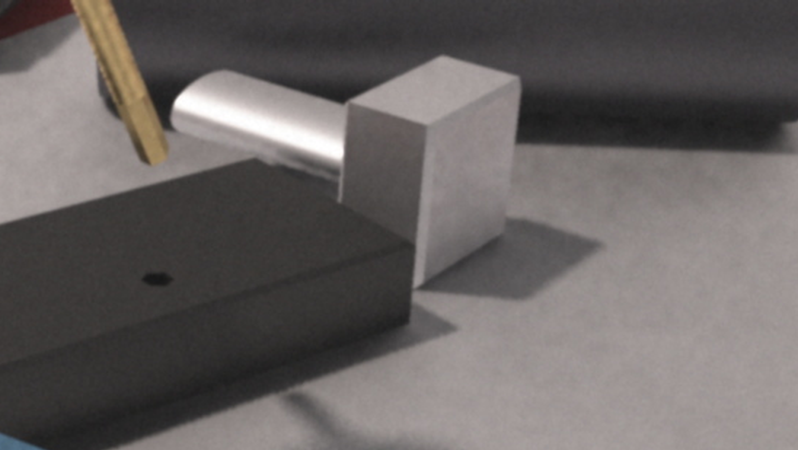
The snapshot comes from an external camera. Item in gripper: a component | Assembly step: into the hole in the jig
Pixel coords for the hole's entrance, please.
(157, 279)
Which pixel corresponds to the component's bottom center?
(155, 155)
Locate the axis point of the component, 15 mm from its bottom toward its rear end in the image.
(115, 60)
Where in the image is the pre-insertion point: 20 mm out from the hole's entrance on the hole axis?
(160, 123)
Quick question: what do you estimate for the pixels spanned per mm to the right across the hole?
8.3
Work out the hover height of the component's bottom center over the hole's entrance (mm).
17.5 mm
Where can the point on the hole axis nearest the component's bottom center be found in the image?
(160, 143)
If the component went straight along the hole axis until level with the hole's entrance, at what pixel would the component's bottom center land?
(153, 292)
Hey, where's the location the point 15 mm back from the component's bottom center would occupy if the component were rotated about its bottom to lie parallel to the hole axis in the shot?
(157, 29)
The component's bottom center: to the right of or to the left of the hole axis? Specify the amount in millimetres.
Left, 0.5 mm
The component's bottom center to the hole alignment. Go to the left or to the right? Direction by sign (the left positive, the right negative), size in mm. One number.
-0.5
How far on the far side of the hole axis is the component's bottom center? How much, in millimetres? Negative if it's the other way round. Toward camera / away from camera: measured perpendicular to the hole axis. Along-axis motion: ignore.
-3.5
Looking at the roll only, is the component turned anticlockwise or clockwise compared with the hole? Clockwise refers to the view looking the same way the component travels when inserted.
Anticlockwise
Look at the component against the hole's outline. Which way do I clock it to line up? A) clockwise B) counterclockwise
A
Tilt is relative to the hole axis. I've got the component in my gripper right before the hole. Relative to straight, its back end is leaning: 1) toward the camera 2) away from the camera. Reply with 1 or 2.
1
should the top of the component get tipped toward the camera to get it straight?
no
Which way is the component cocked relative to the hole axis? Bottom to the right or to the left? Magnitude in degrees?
Right, 18°
